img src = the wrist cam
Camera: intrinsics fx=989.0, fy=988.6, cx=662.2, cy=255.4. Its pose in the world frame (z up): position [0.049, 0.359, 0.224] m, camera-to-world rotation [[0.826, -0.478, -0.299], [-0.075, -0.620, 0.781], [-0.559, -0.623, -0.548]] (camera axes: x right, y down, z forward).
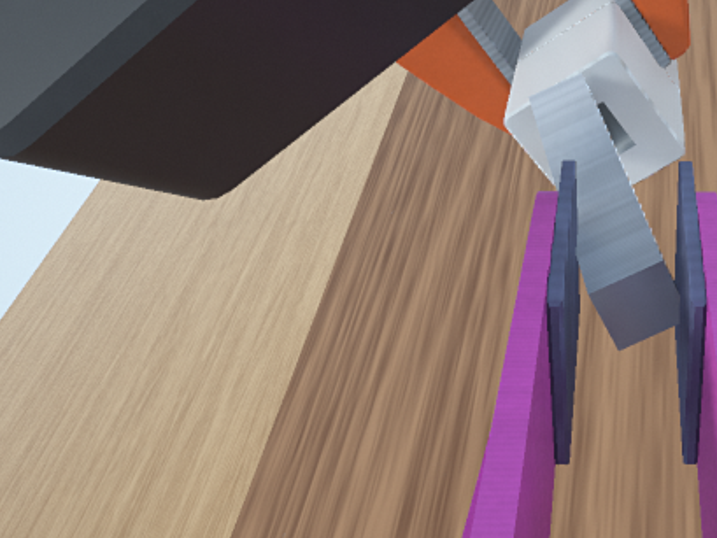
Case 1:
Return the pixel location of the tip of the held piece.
[566, 108]
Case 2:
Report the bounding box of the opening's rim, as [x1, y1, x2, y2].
[555, 101, 636, 173]
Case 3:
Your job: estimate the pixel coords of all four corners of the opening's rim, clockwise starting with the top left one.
[555, 130], [603, 101], [636, 145], [588, 173]
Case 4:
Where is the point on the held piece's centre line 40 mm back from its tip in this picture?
[622, 257]
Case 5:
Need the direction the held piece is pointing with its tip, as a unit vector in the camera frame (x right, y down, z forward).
[-0.23, -0.52, 0.82]
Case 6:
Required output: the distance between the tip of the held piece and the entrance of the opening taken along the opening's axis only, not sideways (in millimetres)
1.1 mm
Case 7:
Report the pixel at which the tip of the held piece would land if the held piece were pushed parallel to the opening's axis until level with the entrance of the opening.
[567, 105]
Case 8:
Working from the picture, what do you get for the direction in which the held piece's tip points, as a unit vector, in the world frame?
[-0.18, 0.98, 0.01]
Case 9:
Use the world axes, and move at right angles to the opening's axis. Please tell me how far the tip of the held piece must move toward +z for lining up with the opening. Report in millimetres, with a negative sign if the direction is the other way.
-6.5
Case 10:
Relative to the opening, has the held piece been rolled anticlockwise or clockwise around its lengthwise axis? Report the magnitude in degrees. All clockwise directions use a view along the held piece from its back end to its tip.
clockwise, 12 degrees
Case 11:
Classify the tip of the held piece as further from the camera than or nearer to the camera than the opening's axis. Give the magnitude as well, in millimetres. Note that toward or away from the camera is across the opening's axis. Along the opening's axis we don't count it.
nearer, 4.7 mm
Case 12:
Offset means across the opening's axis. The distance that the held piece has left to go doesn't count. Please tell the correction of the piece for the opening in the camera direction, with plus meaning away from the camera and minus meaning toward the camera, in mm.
+4.7 mm
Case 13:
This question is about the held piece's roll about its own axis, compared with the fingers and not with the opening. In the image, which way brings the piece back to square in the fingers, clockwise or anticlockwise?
clockwise
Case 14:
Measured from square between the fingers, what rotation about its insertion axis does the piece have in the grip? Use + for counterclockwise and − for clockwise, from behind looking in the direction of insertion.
22°
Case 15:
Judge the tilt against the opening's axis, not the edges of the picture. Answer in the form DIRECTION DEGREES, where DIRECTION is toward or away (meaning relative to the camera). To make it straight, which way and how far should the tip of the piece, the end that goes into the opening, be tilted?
toward 3
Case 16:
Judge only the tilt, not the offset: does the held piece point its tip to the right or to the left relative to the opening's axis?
left
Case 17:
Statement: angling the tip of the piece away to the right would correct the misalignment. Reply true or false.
true
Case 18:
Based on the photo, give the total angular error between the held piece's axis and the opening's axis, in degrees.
12 degrees
